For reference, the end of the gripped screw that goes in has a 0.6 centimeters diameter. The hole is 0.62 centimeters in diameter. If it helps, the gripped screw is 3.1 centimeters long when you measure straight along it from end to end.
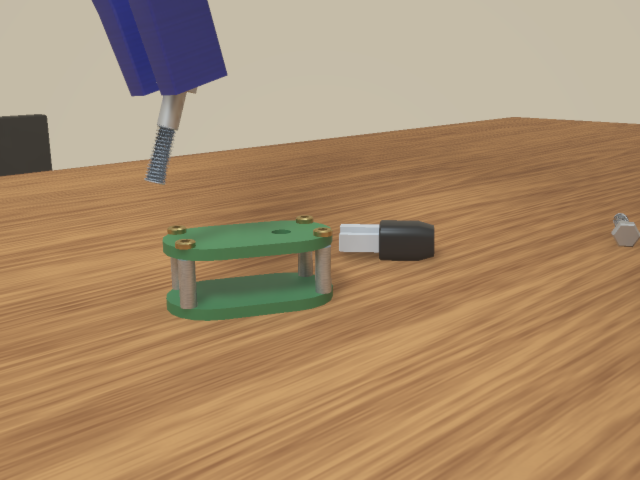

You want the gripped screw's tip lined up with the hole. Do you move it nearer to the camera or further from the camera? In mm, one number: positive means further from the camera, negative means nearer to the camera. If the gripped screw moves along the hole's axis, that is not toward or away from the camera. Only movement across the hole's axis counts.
22.4
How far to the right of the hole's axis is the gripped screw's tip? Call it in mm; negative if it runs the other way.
-35.9
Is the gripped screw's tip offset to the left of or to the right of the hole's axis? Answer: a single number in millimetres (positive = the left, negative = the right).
35.9
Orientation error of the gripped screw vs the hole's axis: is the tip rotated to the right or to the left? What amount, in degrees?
15.9° left
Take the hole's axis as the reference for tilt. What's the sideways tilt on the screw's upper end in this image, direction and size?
Right, 15.9°
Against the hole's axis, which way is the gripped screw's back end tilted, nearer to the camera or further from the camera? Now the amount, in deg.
6.2° further
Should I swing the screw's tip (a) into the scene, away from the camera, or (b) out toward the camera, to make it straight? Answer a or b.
a
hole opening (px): [281, 231]
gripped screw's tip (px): [154, 182]
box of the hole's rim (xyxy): [271, 229, 291, 234]
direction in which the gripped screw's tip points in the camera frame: [-0.25, 0.96, 0.09]
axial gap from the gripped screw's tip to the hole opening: 20.6 mm
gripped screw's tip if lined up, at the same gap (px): [279, 166]
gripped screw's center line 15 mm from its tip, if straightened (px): [150, 126]
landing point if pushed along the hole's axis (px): [159, 255]
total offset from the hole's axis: 42.3 mm
